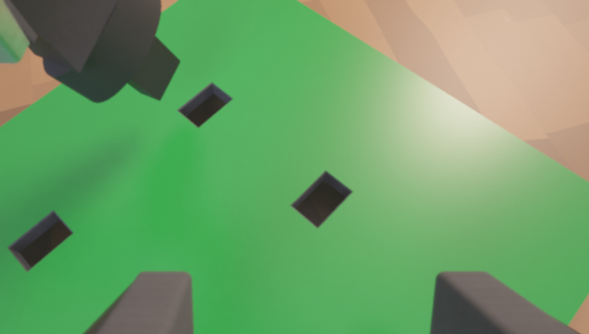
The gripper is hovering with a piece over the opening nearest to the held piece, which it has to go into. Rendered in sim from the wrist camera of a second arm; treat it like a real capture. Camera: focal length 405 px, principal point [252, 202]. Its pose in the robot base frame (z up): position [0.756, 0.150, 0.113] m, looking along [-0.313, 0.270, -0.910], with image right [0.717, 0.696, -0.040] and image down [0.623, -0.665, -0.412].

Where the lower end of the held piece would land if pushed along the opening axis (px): [173, 111]
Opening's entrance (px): [205, 104]
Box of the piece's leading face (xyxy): [143, 56, 180, 100]

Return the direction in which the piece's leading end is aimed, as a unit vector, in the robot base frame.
[0.14, 0.36, -0.92]

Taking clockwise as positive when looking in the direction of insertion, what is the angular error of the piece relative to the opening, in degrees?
-13°

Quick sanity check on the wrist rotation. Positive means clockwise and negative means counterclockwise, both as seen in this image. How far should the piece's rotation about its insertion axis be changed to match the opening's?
13°
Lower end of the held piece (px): [161, 78]

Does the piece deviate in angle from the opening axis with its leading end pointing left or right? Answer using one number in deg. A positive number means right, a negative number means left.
22

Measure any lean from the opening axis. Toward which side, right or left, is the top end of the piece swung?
left

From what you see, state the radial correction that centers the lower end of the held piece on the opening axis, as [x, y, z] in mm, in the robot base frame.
[5.3, 8.1, 0.0]

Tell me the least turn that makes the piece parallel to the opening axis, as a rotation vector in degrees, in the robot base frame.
[-21, 8, 0]

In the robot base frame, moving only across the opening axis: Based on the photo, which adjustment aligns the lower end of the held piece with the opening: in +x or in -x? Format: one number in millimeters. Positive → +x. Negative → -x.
5
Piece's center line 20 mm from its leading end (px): [108, 32]
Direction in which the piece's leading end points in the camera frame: [0.39, 0.23, 0.89]

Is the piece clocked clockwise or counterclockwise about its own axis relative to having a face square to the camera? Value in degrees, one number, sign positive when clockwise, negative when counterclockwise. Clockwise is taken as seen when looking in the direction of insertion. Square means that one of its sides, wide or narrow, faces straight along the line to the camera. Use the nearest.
-15
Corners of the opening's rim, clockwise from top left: [178, 110], [211, 83], [231, 98], [198, 126]

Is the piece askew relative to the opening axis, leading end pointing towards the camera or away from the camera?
Away
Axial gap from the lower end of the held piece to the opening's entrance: 14 mm
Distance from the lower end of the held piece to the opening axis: 10 mm
